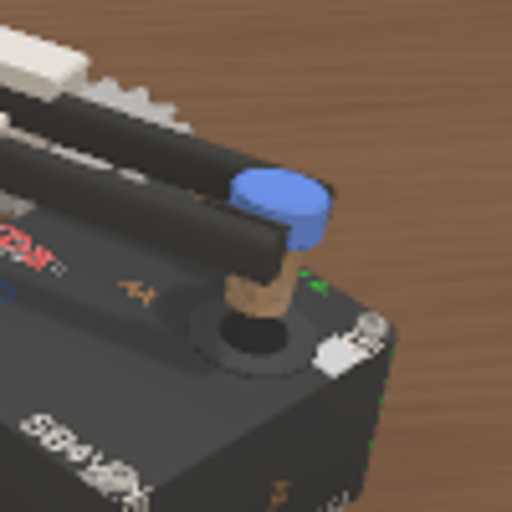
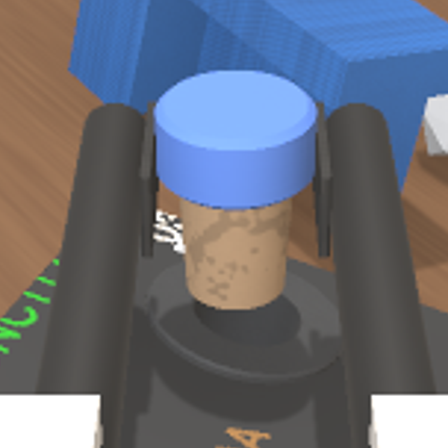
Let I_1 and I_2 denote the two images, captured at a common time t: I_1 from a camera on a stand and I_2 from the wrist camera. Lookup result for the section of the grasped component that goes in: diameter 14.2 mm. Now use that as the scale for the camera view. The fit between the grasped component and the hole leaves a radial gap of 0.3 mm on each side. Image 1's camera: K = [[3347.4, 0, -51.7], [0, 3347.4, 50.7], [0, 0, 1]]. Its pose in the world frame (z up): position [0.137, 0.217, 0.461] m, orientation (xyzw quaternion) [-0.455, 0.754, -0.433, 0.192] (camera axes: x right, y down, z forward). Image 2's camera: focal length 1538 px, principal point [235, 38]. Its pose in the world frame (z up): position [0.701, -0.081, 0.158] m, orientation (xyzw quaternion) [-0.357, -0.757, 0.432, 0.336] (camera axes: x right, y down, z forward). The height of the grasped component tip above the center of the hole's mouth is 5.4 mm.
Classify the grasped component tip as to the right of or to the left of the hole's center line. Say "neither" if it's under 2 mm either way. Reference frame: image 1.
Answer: neither
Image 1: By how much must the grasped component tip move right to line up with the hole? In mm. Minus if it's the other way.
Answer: 1
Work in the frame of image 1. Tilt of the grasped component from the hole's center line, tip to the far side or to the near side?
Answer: Near side
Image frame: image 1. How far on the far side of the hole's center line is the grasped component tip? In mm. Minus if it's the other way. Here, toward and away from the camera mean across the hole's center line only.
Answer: 3
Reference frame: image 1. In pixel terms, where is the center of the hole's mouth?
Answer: [254, 332]
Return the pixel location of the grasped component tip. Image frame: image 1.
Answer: [256, 302]
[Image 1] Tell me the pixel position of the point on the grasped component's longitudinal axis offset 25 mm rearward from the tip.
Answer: [282, 192]
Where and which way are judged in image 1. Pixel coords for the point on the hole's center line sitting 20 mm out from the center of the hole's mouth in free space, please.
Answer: [269, 254]
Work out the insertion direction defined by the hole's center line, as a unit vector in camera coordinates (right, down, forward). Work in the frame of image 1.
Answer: [-0.10, 0.83, 0.55]
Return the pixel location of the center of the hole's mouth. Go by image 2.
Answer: [247, 311]
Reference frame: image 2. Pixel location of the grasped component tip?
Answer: [235, 280]
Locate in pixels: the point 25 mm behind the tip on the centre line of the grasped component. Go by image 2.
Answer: [235, 111]
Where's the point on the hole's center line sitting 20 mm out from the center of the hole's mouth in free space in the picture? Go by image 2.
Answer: [279, 182]
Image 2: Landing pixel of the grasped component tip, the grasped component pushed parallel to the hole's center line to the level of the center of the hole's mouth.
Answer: [227, 315]
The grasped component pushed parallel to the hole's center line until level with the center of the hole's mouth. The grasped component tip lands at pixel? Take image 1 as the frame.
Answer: [252, 323]
